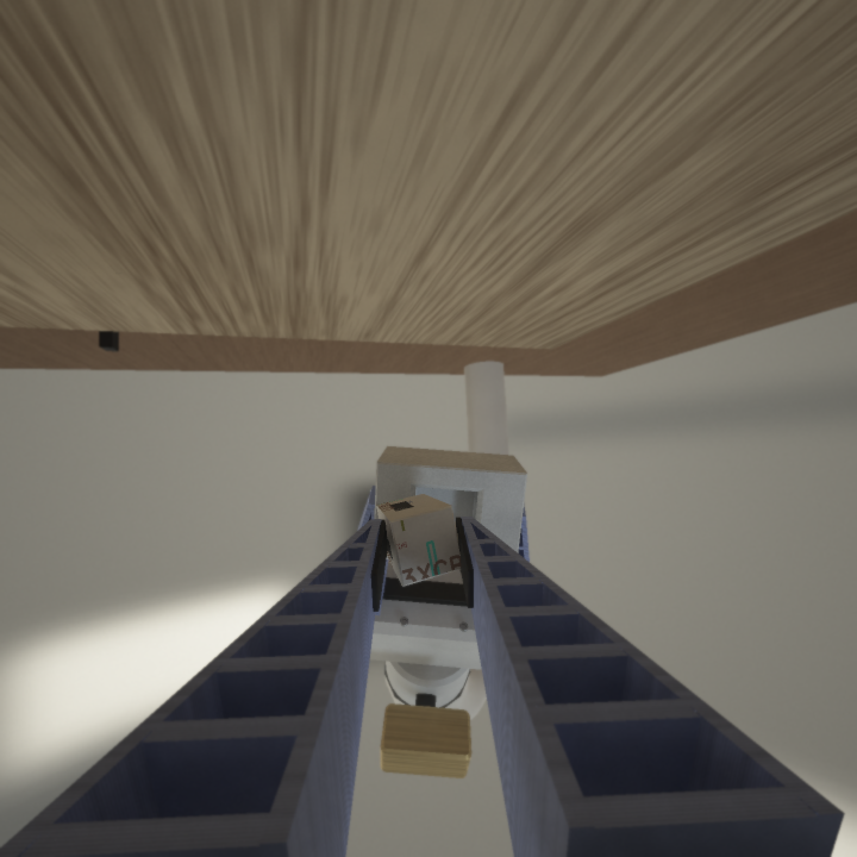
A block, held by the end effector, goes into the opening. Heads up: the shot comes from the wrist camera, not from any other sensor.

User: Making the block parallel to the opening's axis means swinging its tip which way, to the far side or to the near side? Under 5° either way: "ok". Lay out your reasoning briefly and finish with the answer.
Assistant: Tip at [404, 522]
30 mm back along its center line: [421, 539]
If it were straight, that would be at [394, 564]
The difference has a component of 24.5 px to the near side
At about 3.08 px/mm, that's 24.5 / 3.08 = 8.0 mm
Its tail end leans asin(8.0 / 30) = 15° that way, so its tip points to the far side
So: Near side

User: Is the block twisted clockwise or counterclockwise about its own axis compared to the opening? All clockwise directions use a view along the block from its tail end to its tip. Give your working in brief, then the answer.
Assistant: Across its tip, its midline runs from [382, 528] to [426, 517]
Matched to the opening, that would run from [381, 522] to [426, 522]
So it's rolled about 14° counterclockwise
So: Counterclockwise

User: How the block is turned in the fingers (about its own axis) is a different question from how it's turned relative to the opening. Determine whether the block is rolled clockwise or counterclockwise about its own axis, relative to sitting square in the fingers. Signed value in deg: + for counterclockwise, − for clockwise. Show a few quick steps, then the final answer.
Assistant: Across its tip, its midline runs from [382, 528] to [426, 517]
Square in the fingers, that would run from [381, 524] to [426, 521]
So it's rolled about 10° counterclockwise
So: 10

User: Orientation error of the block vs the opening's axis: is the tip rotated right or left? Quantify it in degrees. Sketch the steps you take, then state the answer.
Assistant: Tip at [404, 522]
30 mm back along its center line: [421, 539]
If it were straight, that would be at [394, 564]
The difference has a component of 24.1 px right
At about 3.31 px/mm, that's 24.1 / 3.31 = 7.3 mm
Its tail end leans asin(7.3 / 30) = 14° that way, so its tip points left
So: 14° left
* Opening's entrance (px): [444, 520]
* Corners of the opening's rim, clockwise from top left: [415, 488], [478, 493], [472, 552], [411, 547]
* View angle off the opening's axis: 24°
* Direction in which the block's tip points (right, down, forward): [-0.24, 0.08, 0.97]
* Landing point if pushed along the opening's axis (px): [406, 516]
